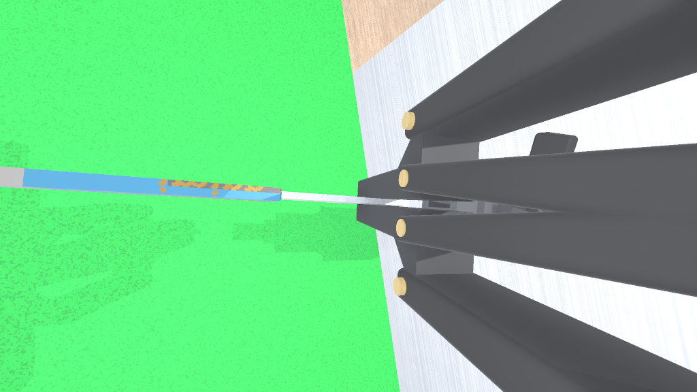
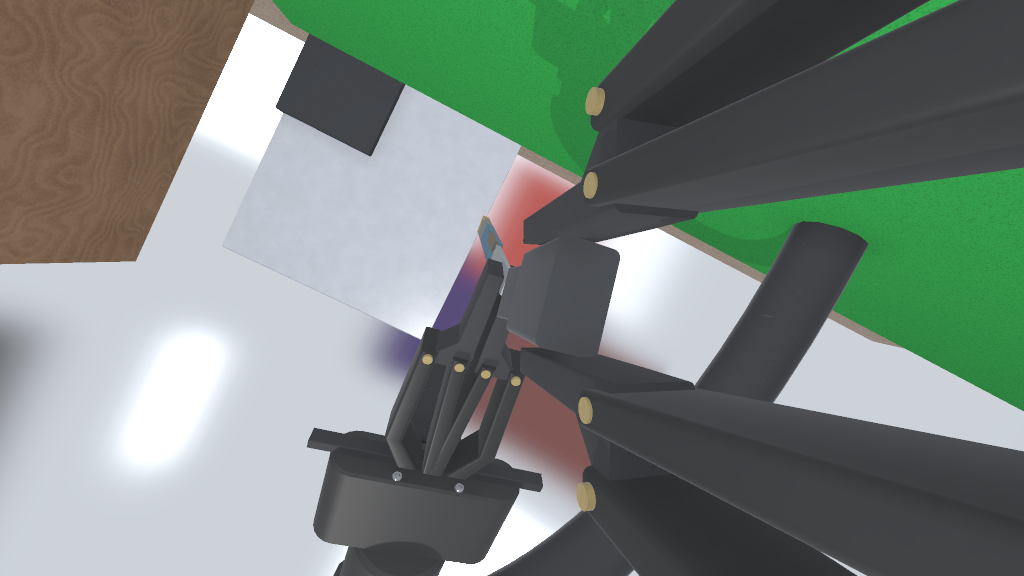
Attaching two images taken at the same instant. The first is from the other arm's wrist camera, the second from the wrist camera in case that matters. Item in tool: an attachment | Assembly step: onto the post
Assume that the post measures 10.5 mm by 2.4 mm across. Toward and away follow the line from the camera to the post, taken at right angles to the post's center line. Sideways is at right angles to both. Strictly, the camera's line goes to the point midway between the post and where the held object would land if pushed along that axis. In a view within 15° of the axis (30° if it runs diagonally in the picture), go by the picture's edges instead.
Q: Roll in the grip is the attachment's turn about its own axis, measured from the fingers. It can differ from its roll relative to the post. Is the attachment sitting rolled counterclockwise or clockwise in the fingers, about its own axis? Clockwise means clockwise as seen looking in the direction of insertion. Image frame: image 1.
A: Clockwise
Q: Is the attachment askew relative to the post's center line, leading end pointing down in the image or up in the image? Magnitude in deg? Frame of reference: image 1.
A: 3° up
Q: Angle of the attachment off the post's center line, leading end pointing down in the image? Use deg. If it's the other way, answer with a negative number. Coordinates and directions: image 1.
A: -3
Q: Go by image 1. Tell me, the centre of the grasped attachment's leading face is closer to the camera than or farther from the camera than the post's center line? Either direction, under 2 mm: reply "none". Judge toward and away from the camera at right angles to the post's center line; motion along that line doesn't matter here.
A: Farther
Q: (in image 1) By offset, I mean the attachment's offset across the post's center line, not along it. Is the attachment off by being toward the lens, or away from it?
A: Away from the lens, 3.4 mm.
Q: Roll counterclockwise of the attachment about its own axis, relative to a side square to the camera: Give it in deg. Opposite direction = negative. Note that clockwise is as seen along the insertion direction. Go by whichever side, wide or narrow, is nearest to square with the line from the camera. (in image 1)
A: -6
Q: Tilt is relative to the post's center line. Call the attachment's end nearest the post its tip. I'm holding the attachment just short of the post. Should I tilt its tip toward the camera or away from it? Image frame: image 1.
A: Away from the camera.
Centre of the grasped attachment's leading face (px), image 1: [439, 204]
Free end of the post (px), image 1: [401, 203]
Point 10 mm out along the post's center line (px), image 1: [420, 204]
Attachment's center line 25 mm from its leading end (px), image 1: [460, 208]
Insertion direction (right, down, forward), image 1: [-0.90, -0.06, -0.43]
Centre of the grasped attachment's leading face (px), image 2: [516, 295]
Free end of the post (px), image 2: [507, 284]
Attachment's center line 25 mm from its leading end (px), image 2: [539, 296]
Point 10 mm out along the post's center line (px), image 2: [510, 292]
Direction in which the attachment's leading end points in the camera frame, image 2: [-0.29, 0.01, 0.96]
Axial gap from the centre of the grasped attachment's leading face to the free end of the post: 24.2 mm
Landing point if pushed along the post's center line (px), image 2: [507, 276]
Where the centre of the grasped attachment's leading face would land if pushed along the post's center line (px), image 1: [397, 201]
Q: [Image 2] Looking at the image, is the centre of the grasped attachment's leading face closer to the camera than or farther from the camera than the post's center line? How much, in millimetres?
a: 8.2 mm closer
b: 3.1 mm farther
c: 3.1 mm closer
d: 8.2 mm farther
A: c
